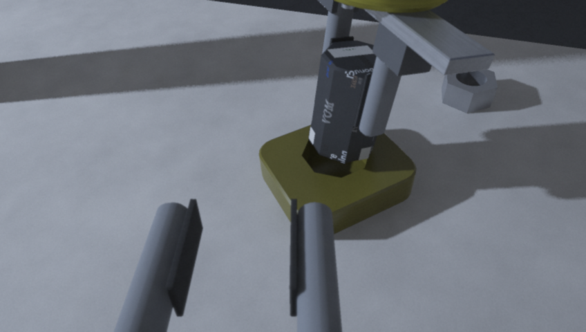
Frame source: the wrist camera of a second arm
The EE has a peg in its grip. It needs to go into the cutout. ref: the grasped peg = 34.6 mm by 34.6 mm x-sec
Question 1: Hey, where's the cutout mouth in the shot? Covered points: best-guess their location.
(335, 152)
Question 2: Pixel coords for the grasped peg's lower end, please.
(341, 142)
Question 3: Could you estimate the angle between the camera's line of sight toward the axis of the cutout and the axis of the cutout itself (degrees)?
45 deg
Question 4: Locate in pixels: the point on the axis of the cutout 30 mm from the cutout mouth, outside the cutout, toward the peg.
(337, 111)
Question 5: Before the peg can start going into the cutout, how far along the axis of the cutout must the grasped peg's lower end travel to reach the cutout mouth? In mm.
5.5 mm
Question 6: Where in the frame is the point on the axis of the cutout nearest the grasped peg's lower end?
(336, 145)
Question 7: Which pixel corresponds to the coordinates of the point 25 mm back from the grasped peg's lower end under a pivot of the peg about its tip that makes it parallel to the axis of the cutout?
(343, 107)
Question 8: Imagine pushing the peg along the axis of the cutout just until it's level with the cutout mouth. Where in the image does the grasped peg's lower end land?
(341, 149)
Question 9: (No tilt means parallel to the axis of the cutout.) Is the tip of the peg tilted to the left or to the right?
The tip is tilted to the left.
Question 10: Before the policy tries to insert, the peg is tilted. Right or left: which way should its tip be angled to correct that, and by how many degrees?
Right, 7 degrees
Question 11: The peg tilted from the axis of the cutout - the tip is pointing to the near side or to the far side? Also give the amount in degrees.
Near side, 5 deg
